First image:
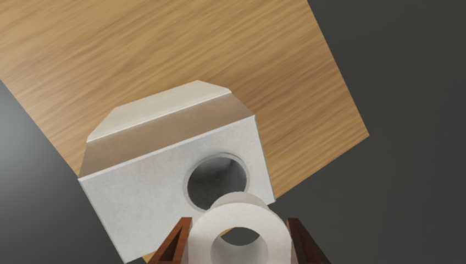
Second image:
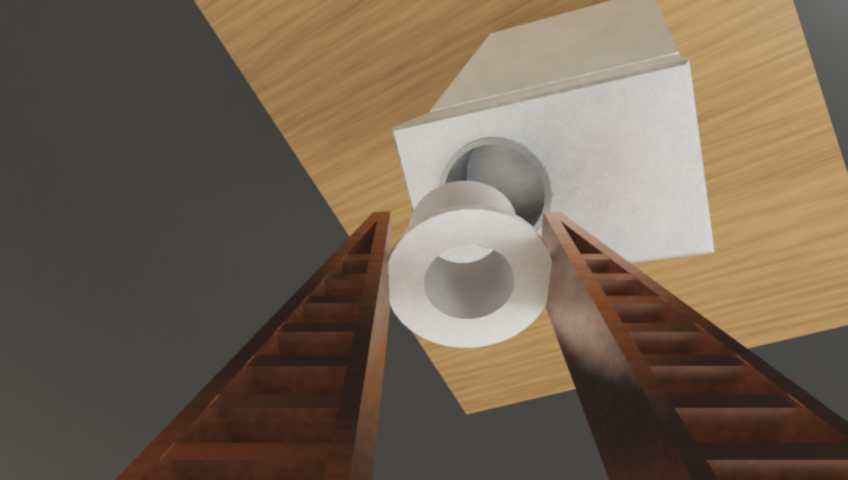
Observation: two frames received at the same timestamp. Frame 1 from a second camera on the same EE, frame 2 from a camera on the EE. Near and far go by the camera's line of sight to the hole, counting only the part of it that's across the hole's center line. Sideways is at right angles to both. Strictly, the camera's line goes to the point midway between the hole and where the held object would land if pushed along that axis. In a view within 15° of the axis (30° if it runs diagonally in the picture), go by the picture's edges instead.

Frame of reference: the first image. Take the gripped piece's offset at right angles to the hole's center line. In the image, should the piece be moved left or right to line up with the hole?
Left
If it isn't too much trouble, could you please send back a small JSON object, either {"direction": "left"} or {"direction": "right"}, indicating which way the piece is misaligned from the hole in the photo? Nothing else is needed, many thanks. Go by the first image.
{"direction": "right"}
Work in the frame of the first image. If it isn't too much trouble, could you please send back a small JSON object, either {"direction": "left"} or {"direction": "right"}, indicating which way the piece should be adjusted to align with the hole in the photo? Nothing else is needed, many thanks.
{"direction": "left"}
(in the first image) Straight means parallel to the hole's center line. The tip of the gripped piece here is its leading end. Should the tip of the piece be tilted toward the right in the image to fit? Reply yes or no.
no
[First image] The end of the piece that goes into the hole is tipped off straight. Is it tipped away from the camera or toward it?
away
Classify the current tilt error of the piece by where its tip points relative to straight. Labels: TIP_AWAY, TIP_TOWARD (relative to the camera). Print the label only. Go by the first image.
TIP_AWAY
